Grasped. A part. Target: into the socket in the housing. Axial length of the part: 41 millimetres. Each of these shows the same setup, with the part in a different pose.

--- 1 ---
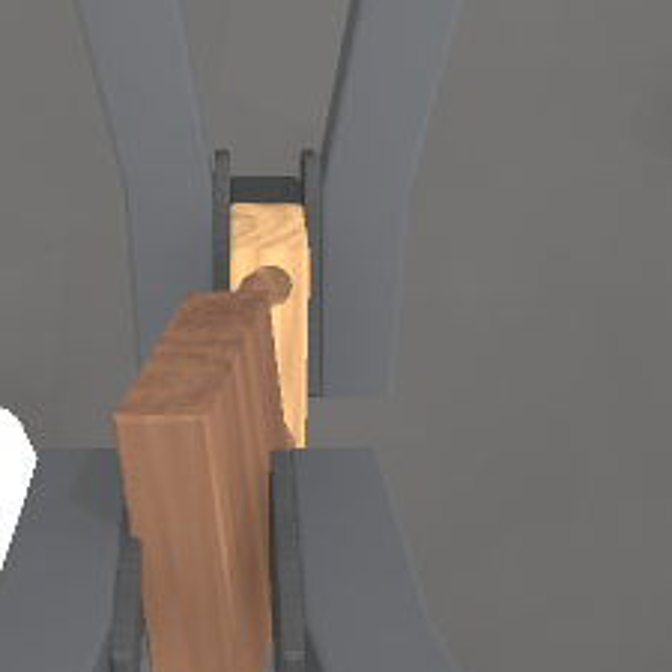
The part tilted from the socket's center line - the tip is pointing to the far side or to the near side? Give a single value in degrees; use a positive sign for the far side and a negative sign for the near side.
2

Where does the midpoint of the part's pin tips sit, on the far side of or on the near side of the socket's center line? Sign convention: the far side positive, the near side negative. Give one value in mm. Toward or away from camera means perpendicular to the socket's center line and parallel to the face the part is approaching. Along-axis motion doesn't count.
0

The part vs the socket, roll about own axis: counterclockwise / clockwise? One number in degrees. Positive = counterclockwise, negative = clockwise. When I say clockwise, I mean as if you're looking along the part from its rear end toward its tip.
8

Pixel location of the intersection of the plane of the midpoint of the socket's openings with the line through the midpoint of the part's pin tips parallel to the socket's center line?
(268, 361)

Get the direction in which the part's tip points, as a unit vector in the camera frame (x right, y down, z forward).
[0.20, -0.22, 0.96]

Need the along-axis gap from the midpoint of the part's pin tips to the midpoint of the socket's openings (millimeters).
1

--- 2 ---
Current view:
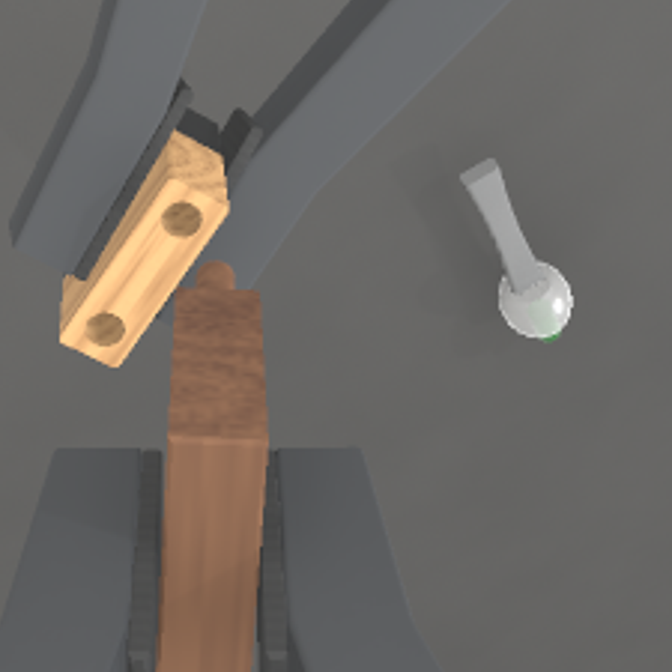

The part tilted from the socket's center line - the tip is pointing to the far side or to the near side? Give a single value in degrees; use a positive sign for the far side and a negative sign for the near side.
5

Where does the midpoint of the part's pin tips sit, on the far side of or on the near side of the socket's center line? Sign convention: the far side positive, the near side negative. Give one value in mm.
-2

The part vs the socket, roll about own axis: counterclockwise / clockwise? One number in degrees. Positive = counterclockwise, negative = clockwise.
29

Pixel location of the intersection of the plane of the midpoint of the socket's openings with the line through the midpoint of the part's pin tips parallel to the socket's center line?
(203, 257)

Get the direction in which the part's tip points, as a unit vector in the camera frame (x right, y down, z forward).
[-0.03, -0.30, 0.95]

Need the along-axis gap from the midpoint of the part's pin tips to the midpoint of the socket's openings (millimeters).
20
